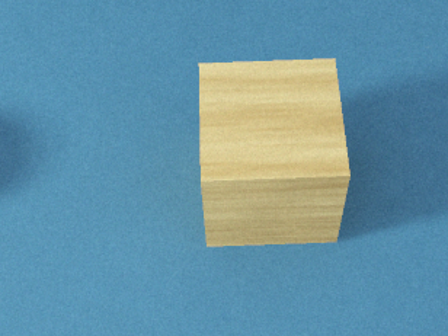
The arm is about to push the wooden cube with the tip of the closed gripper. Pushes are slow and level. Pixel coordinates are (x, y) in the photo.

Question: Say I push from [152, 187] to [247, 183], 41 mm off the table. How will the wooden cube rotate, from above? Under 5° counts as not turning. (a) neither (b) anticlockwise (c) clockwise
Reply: b
